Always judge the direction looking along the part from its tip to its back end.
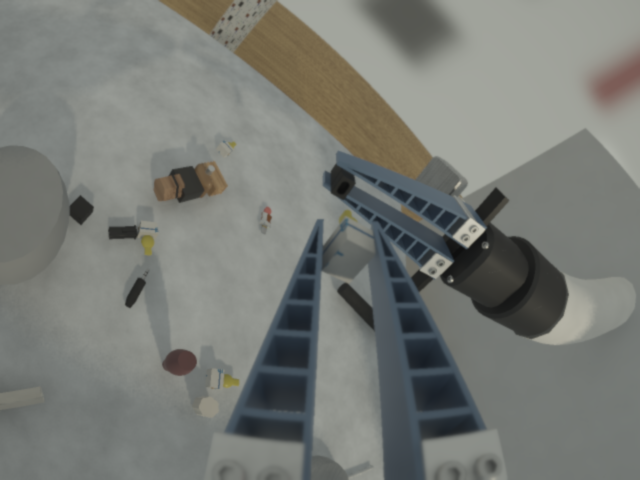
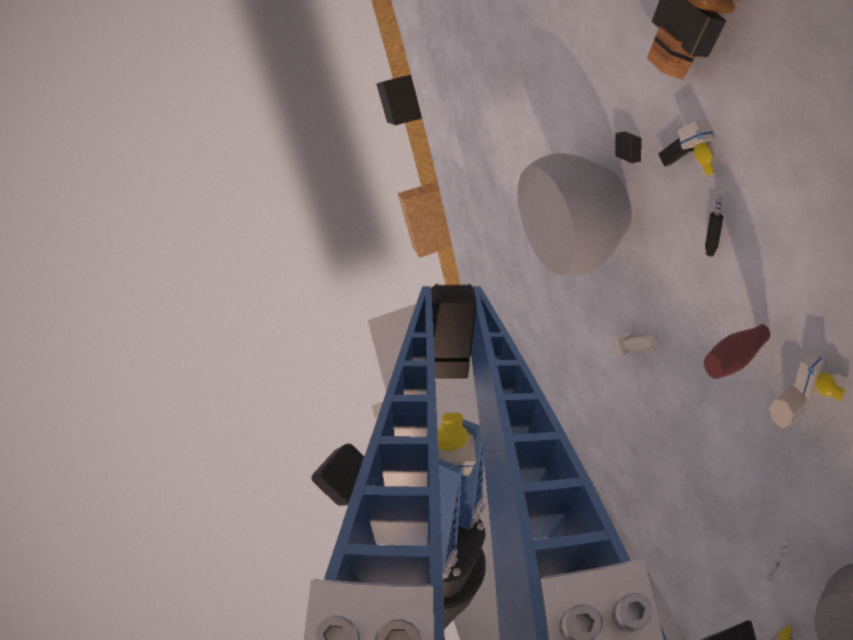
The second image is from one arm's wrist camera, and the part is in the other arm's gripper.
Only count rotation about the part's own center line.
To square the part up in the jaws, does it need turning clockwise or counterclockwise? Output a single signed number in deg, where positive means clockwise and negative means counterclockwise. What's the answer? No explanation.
28.7
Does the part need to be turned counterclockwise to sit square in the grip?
no
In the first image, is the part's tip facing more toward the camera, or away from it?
away
